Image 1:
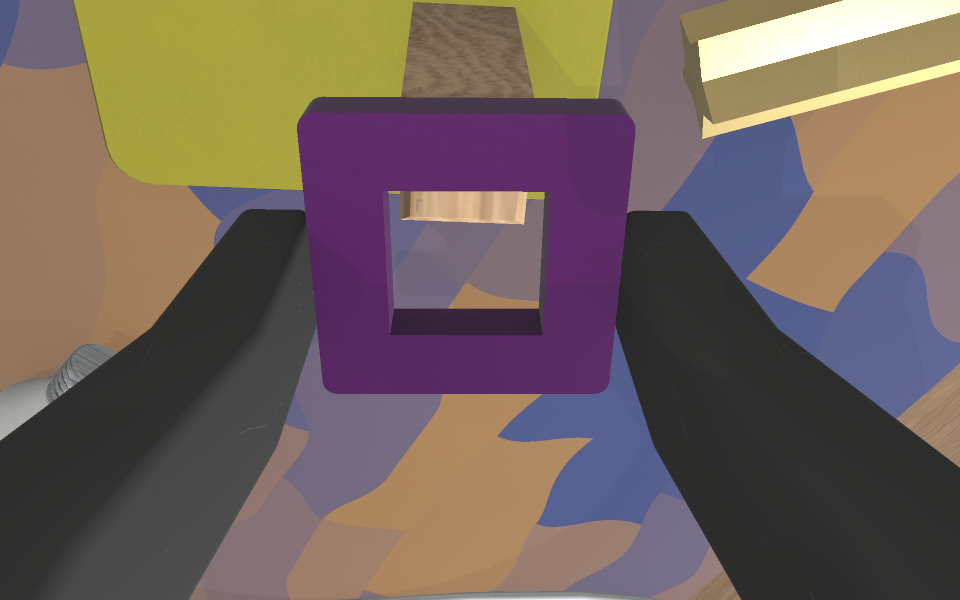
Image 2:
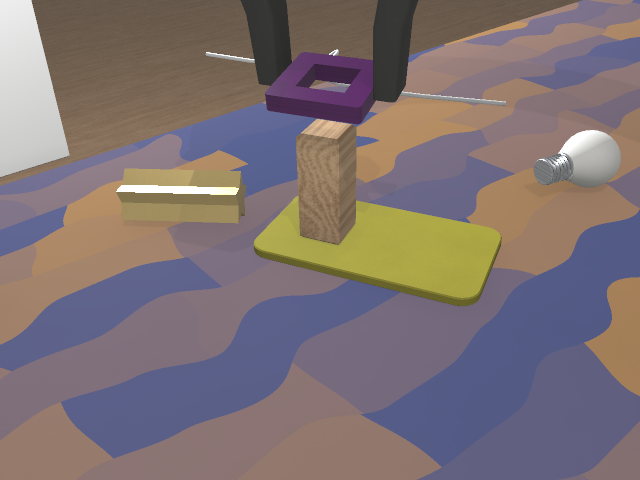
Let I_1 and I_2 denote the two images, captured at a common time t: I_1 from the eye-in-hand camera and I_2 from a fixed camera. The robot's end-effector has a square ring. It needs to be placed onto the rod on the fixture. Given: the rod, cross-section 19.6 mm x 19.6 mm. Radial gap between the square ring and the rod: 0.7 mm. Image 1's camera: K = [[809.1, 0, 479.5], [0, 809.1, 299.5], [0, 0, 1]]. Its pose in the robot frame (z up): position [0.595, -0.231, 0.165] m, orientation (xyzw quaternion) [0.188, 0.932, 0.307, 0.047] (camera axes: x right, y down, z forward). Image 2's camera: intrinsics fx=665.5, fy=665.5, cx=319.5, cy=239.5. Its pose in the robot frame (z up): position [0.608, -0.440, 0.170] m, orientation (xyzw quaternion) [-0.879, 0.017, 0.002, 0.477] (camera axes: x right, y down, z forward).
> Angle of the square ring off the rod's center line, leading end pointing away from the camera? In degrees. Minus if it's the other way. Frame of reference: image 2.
7
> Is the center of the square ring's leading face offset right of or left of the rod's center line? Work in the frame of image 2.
Right
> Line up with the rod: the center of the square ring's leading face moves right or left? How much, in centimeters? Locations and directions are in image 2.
0.15 cm left
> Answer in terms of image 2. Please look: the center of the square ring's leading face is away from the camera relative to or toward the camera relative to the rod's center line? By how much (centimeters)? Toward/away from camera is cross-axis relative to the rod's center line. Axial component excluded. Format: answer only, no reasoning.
0.37 cm away
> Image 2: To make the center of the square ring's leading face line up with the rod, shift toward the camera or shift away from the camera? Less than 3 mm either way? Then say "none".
Toward
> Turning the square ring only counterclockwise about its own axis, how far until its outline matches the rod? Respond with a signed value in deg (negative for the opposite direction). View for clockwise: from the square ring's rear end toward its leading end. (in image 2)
-3
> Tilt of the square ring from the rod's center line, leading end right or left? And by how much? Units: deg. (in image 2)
2° right
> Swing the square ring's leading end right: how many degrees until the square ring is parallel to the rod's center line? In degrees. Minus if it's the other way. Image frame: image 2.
-2
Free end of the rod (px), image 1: (465, 170)
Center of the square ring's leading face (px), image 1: (466, 242)
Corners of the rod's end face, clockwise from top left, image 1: (411, 117), (525, 122), (515, 220), (410, 216)
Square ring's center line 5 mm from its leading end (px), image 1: (466, 258)
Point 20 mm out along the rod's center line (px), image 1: (467, 242)
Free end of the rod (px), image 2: (326, 128)
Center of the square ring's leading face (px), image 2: (329, 94)
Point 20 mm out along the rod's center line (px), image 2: (325, 82)
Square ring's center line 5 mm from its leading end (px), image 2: (329, 83)
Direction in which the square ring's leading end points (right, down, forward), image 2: [0.05, 0.76, 0.64]
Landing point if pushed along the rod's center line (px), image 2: (330, 125)
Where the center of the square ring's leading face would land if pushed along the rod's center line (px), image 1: (465, 194)
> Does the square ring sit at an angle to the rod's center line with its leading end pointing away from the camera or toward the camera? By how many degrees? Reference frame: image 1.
7° away
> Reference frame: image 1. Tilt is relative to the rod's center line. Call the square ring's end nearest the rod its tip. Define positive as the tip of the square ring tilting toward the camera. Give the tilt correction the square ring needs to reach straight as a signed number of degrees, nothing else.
7
